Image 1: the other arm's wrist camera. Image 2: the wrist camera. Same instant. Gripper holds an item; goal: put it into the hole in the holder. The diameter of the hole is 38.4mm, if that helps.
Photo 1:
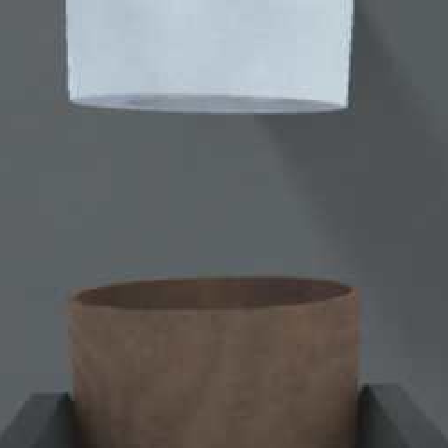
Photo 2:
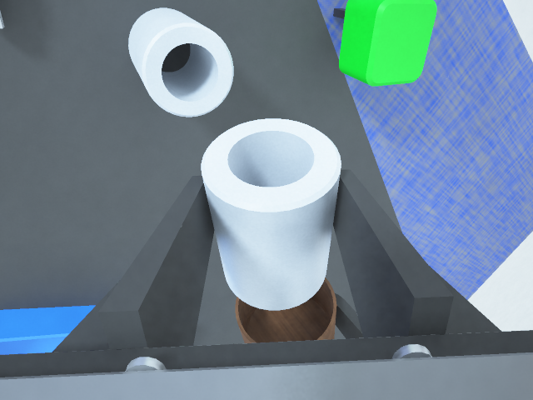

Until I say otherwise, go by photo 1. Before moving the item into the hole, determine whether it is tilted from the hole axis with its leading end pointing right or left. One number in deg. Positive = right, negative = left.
-3
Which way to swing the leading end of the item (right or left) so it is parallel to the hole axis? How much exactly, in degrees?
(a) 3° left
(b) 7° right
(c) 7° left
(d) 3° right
d
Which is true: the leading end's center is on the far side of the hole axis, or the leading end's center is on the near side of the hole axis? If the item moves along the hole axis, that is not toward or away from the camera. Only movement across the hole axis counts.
far side
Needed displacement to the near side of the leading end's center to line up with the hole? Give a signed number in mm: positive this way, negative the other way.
3.6
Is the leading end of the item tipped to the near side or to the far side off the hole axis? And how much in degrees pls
far side, 2°
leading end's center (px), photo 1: (208, 105)
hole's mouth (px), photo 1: (213, 290)
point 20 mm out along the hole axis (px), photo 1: (209, 139)
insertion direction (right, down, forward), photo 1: [0.03, 0.96, 0.28]
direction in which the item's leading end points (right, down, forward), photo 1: [-0.02, 0.95, 0.32]
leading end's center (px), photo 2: (275, 262)
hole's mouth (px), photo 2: (285, 303)
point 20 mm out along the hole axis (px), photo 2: (281, 276)
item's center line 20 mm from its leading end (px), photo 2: (273, 227)
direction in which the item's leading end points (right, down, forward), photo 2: [0.02, 0.69, 0.73]
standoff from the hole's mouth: 24.7 mm
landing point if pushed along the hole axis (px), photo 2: (280, 296)
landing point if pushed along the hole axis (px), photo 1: (213, 287)
